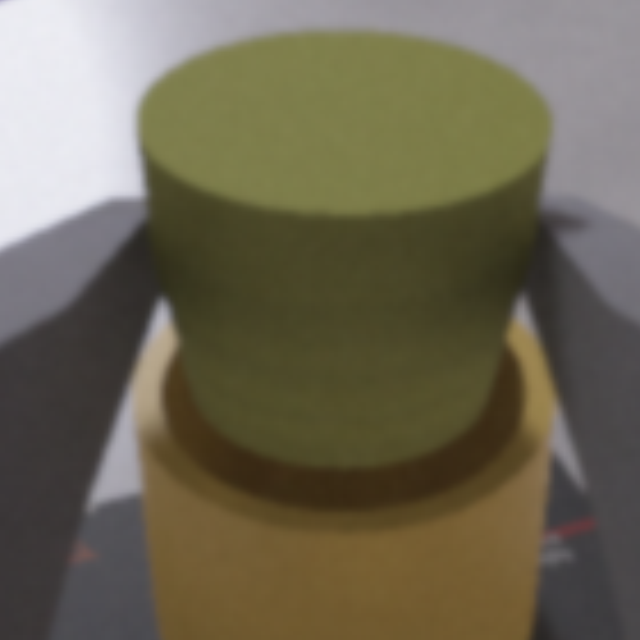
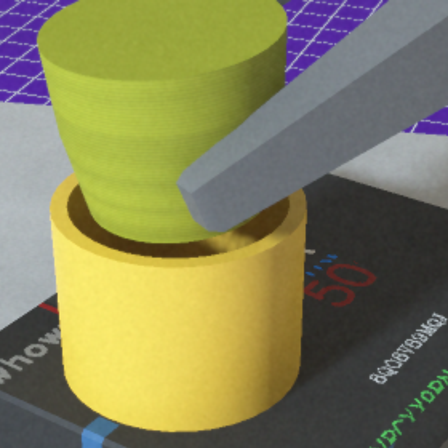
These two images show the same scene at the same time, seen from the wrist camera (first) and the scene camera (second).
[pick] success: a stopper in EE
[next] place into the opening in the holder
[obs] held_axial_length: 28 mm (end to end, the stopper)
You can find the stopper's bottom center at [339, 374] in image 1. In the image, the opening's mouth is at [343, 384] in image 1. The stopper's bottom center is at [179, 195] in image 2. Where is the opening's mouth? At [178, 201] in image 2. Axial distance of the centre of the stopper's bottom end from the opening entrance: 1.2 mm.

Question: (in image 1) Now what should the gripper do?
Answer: Swing the stopper's back end 4° toward the camera, pivoting on its bottom. Then push it straight in.

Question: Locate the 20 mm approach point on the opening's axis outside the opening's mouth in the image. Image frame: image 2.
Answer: [175, 80]

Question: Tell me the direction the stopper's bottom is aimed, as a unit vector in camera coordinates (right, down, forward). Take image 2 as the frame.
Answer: [0.07, 0.79, 0.61]

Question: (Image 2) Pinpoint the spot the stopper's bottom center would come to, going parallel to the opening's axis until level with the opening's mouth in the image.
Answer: [179, 202]

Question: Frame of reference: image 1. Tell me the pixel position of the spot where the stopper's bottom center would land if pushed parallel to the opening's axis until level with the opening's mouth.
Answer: [339, 384]
